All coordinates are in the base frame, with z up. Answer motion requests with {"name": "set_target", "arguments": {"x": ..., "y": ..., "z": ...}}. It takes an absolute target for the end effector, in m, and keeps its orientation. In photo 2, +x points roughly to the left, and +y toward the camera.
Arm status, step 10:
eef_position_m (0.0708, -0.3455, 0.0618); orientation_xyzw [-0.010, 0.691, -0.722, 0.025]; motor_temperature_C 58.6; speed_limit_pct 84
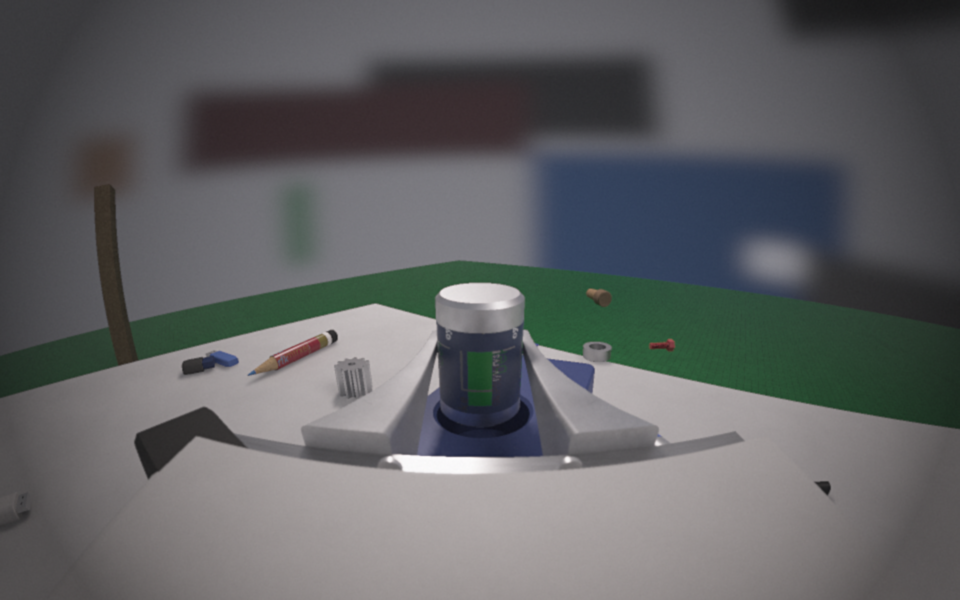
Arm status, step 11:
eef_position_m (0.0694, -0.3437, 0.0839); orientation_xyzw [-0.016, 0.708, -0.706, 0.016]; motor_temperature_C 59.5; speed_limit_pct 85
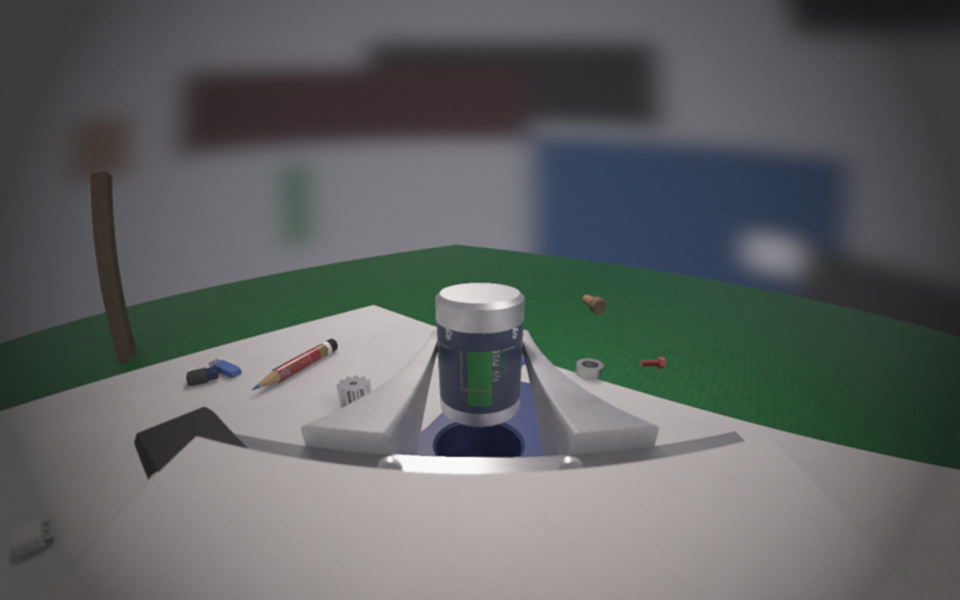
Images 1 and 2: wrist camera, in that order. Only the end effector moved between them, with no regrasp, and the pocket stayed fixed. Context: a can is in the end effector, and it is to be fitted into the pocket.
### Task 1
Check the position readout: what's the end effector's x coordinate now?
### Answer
0.0694 m
